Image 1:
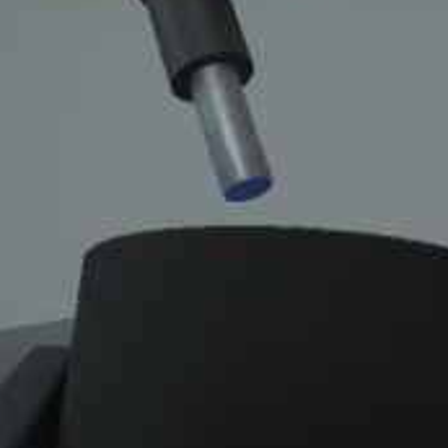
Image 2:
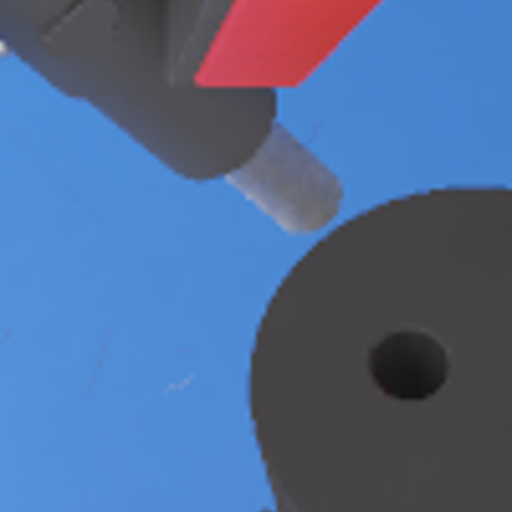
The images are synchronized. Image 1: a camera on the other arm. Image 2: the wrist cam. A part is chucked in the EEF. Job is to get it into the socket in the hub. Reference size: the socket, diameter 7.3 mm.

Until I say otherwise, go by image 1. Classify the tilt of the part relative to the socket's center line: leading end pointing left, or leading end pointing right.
right
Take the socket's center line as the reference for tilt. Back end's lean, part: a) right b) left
b
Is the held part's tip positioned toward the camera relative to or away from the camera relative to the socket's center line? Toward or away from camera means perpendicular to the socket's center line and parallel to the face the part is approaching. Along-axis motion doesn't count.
away
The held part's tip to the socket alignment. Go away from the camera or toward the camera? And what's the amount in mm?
toward, 12.6 mm
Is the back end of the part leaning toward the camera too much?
No
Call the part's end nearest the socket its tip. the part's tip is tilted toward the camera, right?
yes
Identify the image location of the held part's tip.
[248, 190]
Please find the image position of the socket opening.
[253, 280]
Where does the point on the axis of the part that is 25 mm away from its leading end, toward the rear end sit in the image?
[199, 38]
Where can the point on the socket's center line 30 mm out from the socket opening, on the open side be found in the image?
[270, 35]
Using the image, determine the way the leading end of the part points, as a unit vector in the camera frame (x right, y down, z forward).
[0.30, 0.86, -0.40]
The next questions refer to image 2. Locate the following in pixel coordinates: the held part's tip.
[310, 201]
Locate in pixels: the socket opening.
[409, 363]
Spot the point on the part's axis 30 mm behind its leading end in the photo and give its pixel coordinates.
[143, 55]
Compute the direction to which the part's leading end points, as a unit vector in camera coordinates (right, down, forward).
[0.60, 0.48, 0.64]
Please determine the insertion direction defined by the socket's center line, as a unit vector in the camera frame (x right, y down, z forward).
[0.27, 0.59, 0.76]
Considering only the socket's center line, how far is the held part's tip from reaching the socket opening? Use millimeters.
14.0 mm
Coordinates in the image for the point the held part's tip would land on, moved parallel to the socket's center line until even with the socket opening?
[324, 273]
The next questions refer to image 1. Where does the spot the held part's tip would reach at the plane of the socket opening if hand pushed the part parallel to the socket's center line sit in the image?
[240, 297]
